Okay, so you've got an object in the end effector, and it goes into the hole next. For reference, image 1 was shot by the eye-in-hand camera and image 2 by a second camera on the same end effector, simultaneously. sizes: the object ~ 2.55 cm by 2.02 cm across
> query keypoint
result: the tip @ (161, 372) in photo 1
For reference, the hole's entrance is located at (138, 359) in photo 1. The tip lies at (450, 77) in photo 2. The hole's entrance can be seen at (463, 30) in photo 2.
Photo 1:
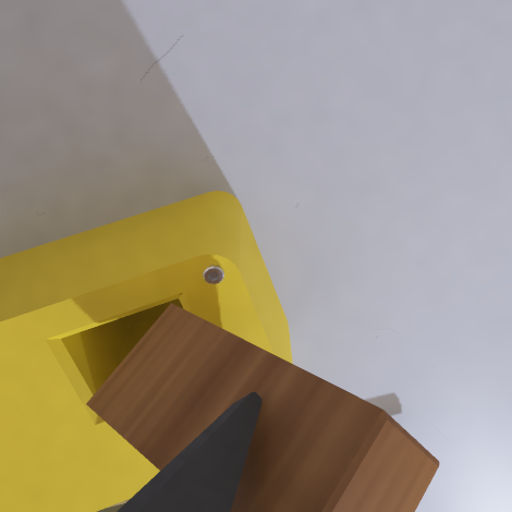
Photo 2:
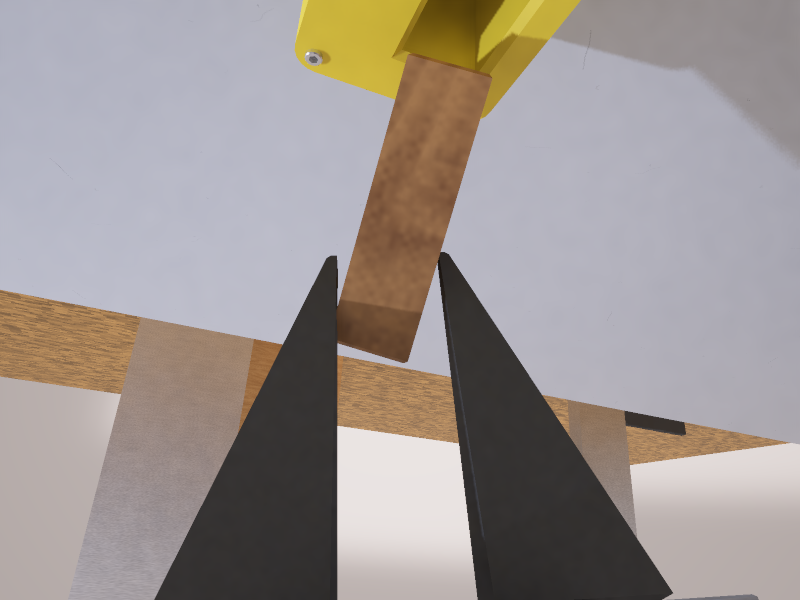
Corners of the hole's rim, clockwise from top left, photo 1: (58, 343), (177, 302), (212, 374), (100, 415)
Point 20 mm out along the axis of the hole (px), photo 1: (123, 414)
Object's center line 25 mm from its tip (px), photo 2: (422, 175)
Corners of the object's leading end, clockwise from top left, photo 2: (412, 52), (489, 74), (482, 98), (417, 80)
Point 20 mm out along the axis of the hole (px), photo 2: (462, 92)
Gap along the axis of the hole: 9 mm
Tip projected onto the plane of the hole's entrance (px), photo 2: (451, 50)
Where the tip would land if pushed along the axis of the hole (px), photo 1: (166, 349)
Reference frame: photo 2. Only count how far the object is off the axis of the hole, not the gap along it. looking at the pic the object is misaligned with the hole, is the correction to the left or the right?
to the right
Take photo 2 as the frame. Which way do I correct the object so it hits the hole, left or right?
right
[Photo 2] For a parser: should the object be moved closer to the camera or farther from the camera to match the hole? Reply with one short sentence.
It should be moved closer to the camera.
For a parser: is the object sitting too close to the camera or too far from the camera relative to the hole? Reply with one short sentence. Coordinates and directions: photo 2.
It is too far from the camera.
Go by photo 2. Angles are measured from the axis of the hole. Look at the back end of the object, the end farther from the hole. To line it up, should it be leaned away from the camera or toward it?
Toward it
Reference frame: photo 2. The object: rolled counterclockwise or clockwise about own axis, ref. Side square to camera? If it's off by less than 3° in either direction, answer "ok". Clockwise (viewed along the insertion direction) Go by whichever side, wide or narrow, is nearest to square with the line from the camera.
Counterclockwise
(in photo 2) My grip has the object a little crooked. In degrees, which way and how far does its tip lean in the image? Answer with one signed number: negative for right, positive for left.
-16°
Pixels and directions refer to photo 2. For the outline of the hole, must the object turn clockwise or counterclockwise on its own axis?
Clockwise
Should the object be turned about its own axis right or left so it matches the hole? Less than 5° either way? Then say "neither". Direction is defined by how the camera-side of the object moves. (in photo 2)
Right
